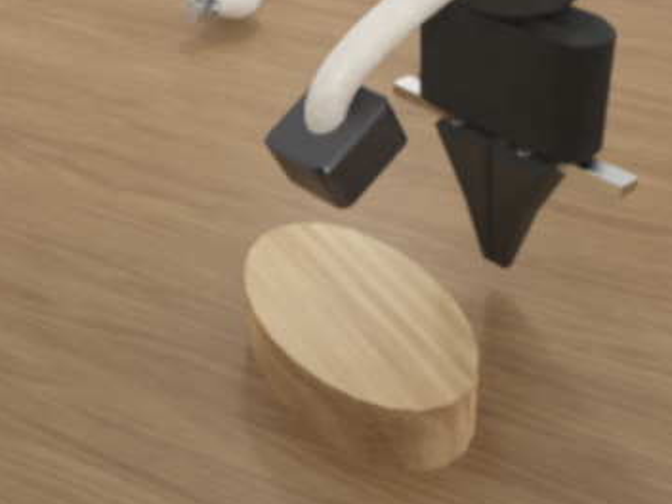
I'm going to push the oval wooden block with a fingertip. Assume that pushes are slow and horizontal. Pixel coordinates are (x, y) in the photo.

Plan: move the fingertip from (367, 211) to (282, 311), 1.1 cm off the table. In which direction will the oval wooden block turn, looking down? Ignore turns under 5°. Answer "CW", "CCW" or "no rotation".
CCW
